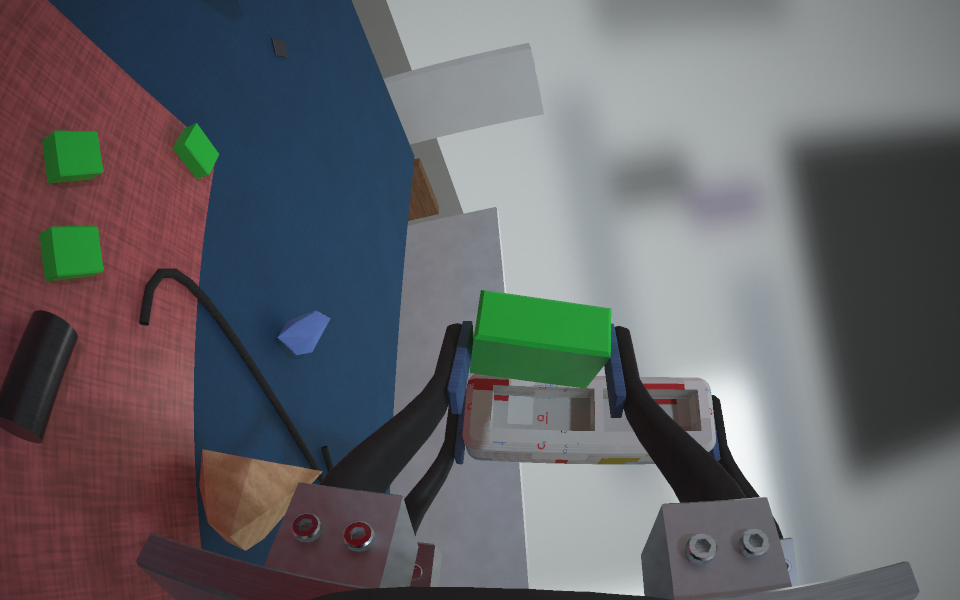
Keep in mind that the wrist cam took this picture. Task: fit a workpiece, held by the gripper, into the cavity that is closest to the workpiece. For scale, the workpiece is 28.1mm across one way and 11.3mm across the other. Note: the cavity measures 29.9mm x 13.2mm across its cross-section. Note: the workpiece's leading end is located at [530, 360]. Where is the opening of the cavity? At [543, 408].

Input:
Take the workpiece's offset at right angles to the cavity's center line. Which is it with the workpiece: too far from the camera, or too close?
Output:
Too far from the camera, 3 mm.
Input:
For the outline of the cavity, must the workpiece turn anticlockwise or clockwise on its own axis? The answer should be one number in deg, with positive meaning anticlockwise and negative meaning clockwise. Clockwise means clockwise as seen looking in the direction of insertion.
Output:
3
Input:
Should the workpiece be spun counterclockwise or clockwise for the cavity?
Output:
Counterclockwise
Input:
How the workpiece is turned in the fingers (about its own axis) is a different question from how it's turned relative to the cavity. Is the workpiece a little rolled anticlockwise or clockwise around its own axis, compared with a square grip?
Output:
Clockwise
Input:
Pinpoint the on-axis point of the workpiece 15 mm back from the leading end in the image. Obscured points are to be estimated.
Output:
[540, 335]
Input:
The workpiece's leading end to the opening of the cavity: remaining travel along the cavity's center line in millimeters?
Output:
26 mm
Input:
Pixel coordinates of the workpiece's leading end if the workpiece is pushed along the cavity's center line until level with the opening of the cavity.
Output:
[526, 397]
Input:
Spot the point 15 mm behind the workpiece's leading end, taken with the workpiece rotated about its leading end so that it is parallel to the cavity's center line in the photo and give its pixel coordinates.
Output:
[532, 331]
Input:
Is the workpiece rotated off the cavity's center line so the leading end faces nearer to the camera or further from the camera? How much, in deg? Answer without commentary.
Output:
2° further
